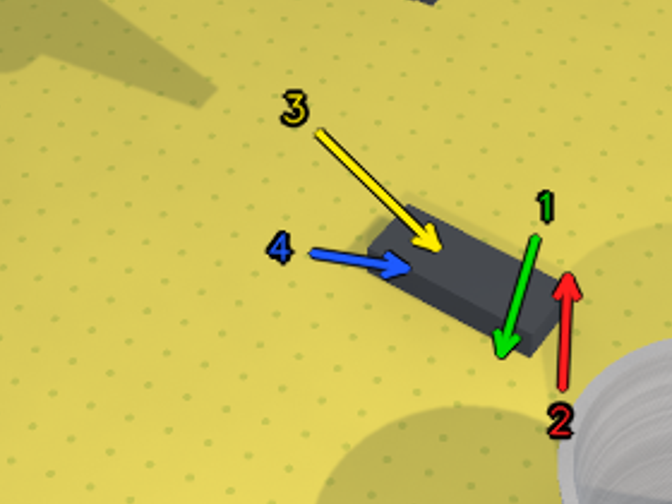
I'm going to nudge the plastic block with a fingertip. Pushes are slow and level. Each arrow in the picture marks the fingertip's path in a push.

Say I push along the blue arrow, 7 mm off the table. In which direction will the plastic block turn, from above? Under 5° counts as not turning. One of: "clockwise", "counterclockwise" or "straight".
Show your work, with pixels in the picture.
The push goes from (313, 253) to (405, 268).
In the picture, it goes mostly right.
The center of mass is at (467, 279).
The push's line passes through the center of mass.
Pushing right, through the center of mass, slides it with almost no turn.
Answer: straight
